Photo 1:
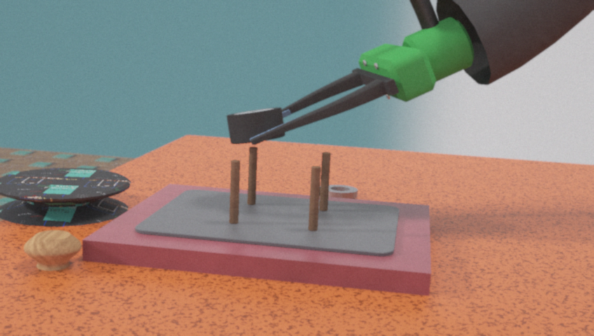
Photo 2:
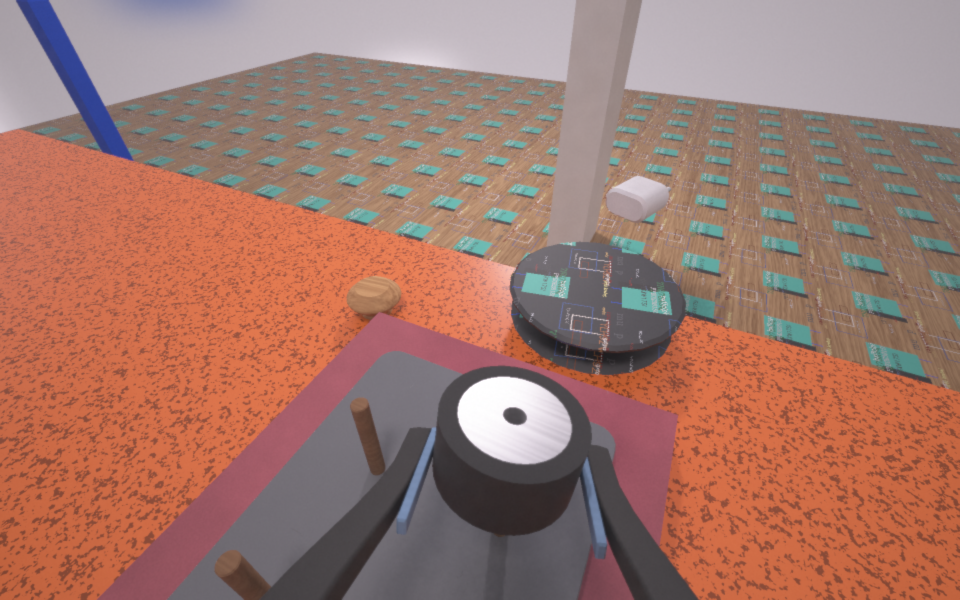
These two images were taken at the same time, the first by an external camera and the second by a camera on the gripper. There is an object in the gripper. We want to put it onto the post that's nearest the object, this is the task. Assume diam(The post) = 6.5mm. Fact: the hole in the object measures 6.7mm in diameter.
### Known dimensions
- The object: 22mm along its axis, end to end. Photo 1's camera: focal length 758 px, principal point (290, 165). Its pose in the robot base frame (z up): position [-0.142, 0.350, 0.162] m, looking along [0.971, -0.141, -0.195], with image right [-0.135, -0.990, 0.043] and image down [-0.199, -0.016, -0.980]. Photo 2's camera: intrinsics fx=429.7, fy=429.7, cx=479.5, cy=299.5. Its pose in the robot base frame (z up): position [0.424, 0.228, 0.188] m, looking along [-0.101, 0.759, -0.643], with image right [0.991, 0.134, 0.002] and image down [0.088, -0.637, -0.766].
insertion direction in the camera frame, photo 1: [-0.04, 0.98, 0.20]
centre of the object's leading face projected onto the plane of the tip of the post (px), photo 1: (257, 147)
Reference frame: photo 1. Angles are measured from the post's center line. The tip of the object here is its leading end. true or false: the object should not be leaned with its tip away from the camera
false
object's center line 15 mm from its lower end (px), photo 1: (255, 120)
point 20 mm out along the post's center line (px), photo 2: (507, 431)
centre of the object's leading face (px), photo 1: (258, 139)
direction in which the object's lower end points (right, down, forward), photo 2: [-0.13, 0.85, 0.51]
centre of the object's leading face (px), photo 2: (502, 467)
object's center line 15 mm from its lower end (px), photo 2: (510, 432)
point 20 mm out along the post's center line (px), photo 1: (254, 121)
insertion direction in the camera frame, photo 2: [0.00, 0.77, 0.64]
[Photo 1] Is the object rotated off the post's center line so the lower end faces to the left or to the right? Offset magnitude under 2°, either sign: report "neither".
right
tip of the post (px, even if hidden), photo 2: (504, 467)
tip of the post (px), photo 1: (253, 147)
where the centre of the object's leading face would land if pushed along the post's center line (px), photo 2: (502, 477)
